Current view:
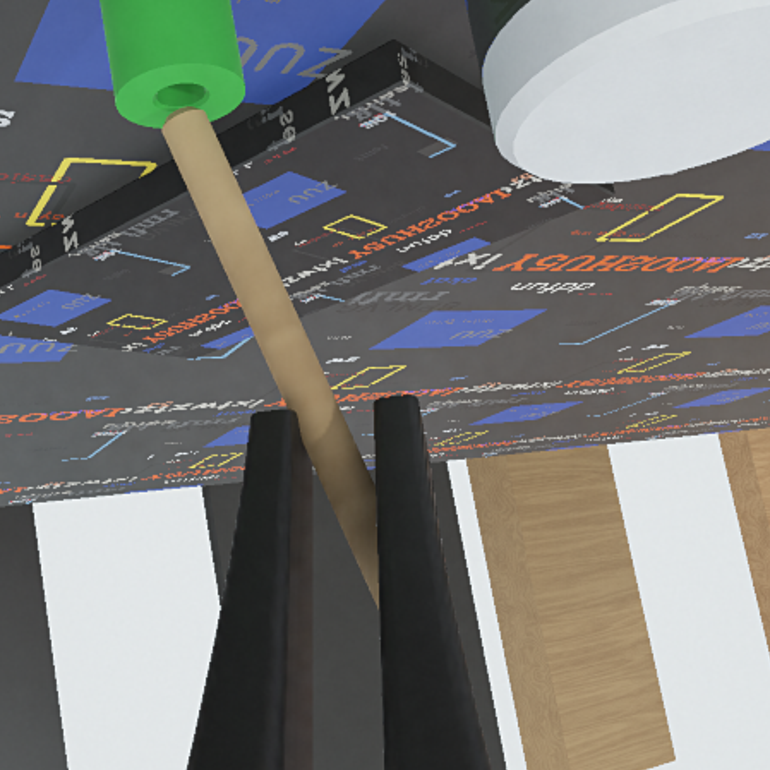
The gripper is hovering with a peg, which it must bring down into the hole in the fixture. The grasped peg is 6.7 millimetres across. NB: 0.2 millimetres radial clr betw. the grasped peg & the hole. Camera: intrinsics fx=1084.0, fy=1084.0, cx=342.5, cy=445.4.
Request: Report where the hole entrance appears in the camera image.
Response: (181, 97)
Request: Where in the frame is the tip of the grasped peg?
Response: (180, 114)
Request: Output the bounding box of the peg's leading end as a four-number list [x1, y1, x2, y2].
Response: [165, 106, 194, 122]
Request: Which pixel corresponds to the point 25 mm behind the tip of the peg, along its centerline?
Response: (253, 276)
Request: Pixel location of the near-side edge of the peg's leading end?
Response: (179, 108)
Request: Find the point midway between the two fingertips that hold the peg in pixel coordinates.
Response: (341, 430)
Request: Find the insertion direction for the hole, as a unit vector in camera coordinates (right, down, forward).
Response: [-0.18, -0.97, 0.15]
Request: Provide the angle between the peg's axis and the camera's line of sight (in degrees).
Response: 70 degrees
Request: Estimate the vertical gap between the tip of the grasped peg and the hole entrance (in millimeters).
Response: 2.1 mm
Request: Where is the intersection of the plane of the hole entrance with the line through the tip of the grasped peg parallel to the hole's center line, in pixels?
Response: (178, 101)
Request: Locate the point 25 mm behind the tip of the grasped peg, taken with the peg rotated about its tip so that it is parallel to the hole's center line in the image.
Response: (208, 284)
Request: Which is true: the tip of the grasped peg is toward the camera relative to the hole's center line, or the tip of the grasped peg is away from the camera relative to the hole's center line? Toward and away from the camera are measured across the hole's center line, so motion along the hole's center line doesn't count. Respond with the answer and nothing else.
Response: away
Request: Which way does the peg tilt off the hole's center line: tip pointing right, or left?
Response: left
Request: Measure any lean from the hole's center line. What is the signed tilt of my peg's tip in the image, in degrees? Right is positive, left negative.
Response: -15°
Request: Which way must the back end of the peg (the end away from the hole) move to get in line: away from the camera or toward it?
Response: Toward it
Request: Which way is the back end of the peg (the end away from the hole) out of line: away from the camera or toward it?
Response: Away from the camera
